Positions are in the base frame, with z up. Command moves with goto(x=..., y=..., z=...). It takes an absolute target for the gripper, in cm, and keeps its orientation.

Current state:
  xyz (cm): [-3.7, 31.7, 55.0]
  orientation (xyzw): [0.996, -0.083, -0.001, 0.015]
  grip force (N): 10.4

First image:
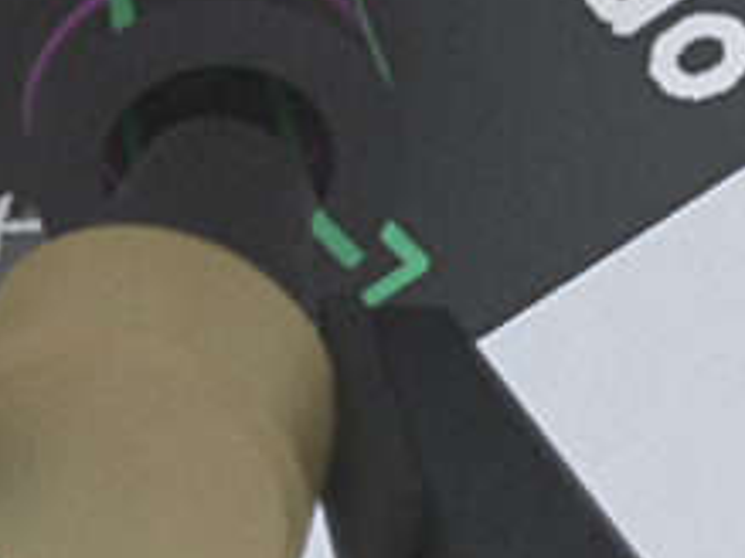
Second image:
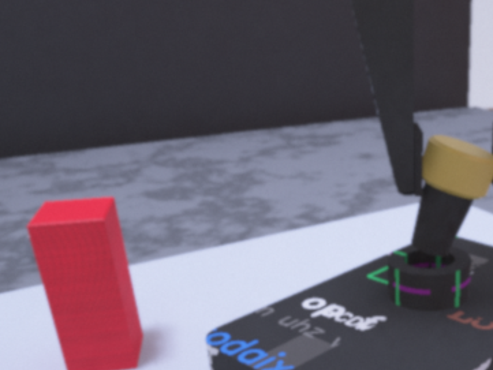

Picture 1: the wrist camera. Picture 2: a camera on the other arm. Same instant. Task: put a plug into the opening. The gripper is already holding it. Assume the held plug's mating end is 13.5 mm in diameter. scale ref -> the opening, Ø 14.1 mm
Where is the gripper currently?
[-3.7, 31.7, 55.0]
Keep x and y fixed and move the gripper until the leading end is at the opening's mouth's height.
goto(x=-3.7, y=31.7, z=54.7)
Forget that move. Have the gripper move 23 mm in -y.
goto(x=-3.7, y=29.4, z=55.0)
